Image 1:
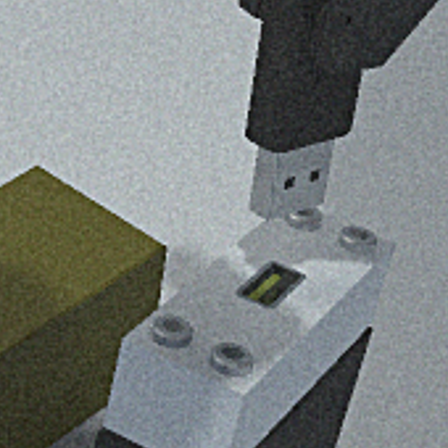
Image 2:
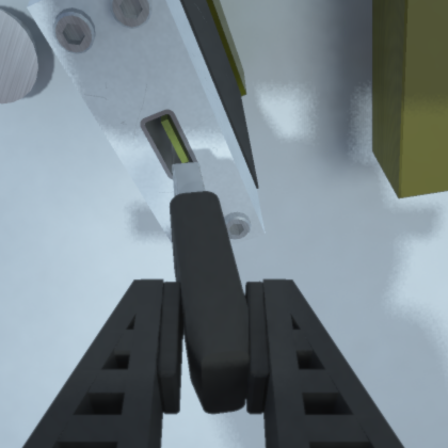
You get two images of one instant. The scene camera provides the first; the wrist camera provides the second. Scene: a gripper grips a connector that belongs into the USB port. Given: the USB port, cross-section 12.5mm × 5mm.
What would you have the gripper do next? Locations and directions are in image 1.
Swing the connector's tail end 5 degrees to the right, pivoting on its leading end. Roll it 21 degrees anticlockwise, as seen from its tail end. Shift the connector 1.0 mm to the right and 2.8 mm toward the viewer. Then guide it straight in.
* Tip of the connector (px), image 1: [285, 207]
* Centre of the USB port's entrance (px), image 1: [271, 284]
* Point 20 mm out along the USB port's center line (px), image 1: [302, 172]
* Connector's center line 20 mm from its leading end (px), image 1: [306, 85]
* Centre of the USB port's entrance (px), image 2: [170, 146]
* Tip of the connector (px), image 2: [186, 192]
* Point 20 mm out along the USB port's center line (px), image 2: [172, 214]
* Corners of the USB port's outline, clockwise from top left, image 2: [143, 123], [169, 112], [196, 168], [172, 176]
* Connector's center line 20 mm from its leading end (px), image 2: [202, 269]
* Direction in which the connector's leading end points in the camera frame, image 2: [-0.15, -0.72, 0.67]
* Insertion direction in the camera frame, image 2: [-0.06, -0.75, 0.66]
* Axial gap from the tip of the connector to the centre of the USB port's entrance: 12.2 mm
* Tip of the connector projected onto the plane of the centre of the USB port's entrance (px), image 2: [184, 153]
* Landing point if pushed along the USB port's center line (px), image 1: [267, 274]
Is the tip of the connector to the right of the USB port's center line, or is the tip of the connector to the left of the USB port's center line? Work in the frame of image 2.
Right
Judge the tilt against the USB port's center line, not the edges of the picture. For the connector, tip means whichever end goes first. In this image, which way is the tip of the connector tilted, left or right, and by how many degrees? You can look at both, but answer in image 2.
Left, 5 degrees
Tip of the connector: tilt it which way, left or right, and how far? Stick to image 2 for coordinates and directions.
5° to the right
